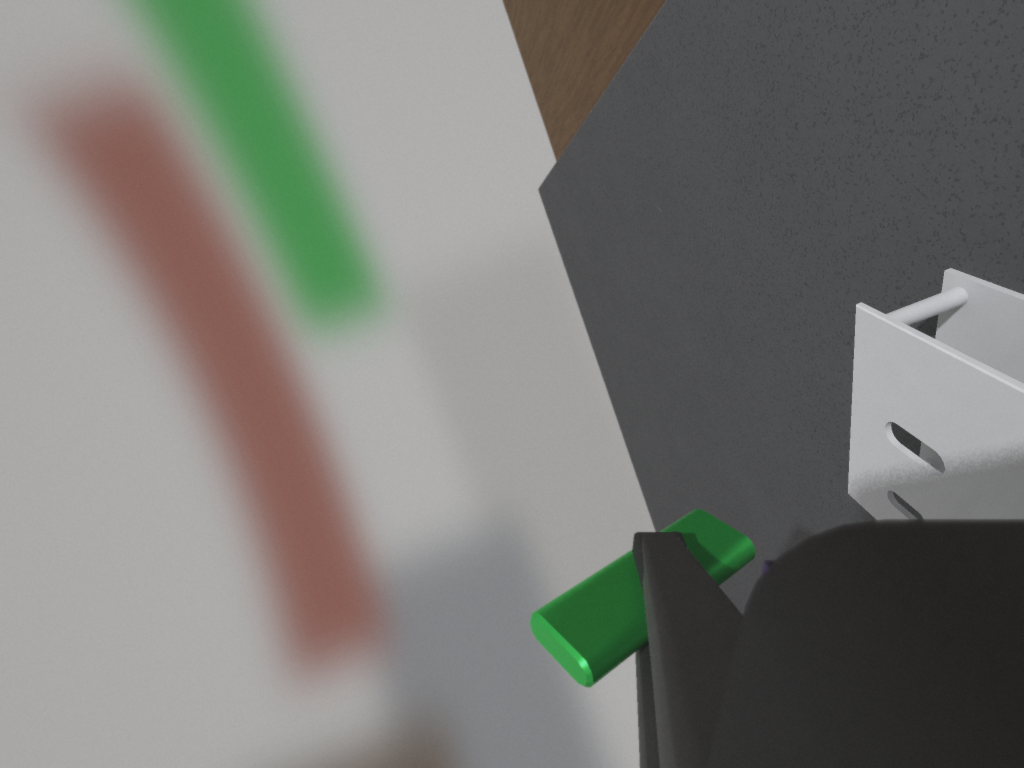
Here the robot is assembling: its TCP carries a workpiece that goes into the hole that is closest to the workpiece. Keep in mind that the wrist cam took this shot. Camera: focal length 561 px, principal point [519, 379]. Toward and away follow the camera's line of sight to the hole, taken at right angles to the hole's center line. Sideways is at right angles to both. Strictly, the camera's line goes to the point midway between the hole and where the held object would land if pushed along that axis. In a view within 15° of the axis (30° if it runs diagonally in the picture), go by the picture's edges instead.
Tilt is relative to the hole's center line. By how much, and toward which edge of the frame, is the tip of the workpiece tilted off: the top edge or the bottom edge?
9° toward the top edge
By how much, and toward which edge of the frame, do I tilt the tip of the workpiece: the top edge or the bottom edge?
9° toward the bottom edge
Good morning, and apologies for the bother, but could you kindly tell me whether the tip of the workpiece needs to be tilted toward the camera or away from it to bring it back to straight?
Toward
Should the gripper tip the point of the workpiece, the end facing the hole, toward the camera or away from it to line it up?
Toward the camera
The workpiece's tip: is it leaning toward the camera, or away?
away
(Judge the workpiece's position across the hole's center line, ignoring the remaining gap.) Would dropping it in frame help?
No
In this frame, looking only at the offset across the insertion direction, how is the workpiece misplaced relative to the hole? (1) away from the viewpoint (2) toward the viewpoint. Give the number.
2
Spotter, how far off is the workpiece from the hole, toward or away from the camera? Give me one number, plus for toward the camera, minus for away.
+1 mm
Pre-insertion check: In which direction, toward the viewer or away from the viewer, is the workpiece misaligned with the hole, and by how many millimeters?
Toward the viewer, 1 mm
